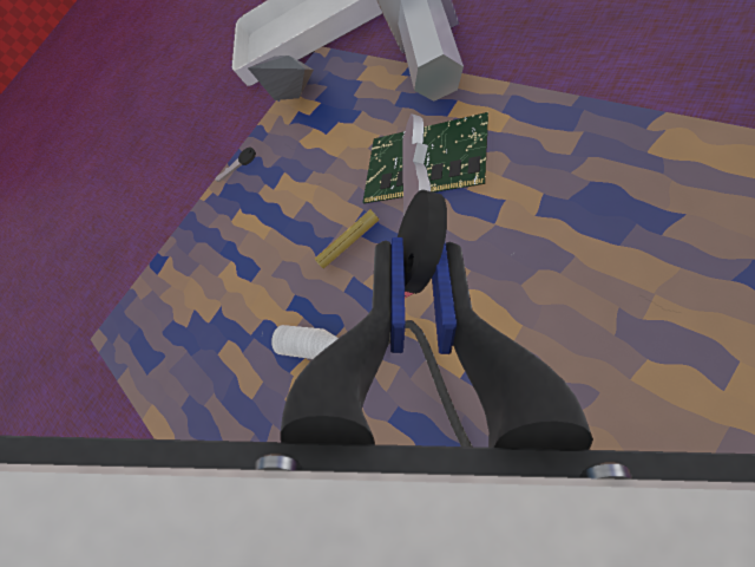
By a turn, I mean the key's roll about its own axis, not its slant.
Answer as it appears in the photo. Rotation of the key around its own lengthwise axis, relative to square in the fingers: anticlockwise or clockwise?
clockwise

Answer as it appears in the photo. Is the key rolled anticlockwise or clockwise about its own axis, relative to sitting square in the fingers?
clockwise
